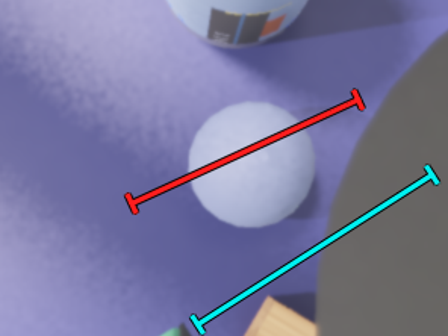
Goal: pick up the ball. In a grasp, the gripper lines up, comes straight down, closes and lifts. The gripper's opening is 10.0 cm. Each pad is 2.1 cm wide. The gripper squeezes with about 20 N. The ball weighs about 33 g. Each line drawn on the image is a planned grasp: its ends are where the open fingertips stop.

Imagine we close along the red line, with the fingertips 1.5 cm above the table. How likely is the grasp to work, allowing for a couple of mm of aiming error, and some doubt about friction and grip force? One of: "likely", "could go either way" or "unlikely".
likely
